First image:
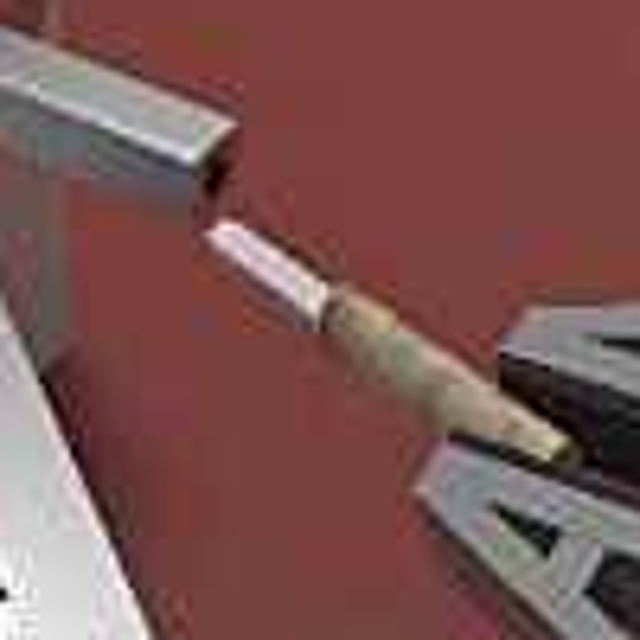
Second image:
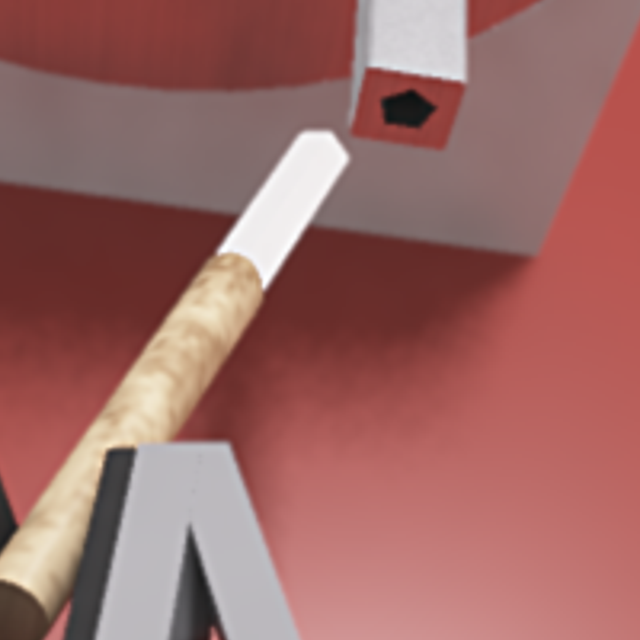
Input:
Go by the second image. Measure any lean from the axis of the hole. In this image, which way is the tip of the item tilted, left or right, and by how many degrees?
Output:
Right, 19 degrees
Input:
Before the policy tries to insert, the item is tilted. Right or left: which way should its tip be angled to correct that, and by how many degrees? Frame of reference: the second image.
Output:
Left, 19 degrees
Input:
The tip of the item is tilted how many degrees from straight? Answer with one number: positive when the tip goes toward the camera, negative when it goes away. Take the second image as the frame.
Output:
-10°
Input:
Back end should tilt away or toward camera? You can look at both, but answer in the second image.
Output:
away
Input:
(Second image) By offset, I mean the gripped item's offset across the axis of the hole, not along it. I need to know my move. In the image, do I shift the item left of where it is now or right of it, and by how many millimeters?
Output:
Right of it, 5 mm
